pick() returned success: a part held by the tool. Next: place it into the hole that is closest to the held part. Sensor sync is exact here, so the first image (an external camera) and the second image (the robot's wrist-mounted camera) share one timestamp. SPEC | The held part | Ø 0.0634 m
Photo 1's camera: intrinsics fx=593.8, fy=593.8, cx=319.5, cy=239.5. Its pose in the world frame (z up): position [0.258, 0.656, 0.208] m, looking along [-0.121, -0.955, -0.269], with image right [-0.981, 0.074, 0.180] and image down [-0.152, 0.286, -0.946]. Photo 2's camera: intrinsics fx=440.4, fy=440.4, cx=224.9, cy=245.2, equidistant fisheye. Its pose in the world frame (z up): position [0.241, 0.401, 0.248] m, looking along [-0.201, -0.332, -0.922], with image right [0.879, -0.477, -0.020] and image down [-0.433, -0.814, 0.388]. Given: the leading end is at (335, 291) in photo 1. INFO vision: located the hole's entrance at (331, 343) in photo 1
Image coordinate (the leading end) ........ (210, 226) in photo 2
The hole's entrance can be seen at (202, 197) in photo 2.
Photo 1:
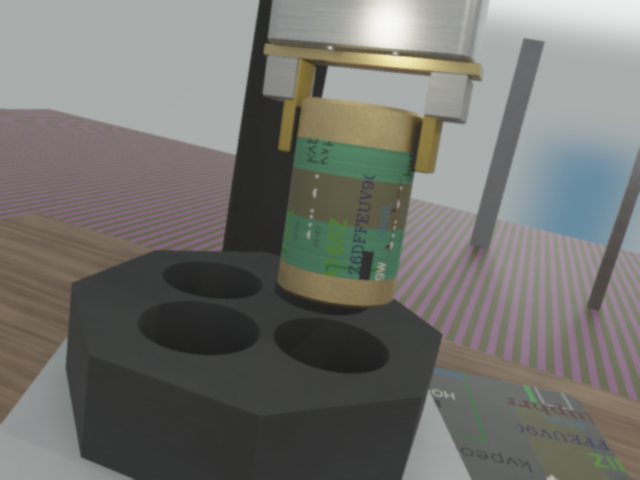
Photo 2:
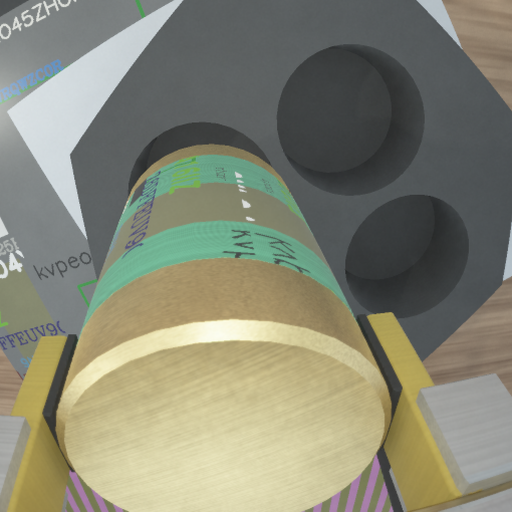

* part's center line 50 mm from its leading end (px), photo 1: (348, 200)
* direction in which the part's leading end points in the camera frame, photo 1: [-0.14, 0.98, 0.16]
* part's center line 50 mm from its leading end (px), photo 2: (215, 306)
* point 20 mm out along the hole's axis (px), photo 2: (198, 212)
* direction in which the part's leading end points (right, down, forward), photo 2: [-0.06, -0.47, 0.88]
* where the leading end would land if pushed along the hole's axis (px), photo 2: (213, 203)
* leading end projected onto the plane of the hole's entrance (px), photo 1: (325, 338)
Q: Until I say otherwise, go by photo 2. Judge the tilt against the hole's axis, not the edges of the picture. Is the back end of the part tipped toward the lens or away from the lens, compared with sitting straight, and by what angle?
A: Away from the lens, 4°
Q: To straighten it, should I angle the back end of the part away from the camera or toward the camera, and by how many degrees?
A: Toward the camera, 4 degrees
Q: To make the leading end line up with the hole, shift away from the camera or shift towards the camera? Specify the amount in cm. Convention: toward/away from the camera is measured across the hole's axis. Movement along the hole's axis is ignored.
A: towards, 0.15 cm
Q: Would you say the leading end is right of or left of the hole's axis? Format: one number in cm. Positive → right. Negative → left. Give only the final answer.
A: 0.53
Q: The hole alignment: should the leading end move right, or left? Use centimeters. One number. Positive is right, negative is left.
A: -0.53
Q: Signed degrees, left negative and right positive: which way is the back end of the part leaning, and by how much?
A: +5°
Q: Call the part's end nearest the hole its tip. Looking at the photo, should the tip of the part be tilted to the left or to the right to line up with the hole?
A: To the right.
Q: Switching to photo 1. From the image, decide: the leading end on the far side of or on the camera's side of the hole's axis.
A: far side
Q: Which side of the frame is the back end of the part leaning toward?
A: Left
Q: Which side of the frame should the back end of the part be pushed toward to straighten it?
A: Right
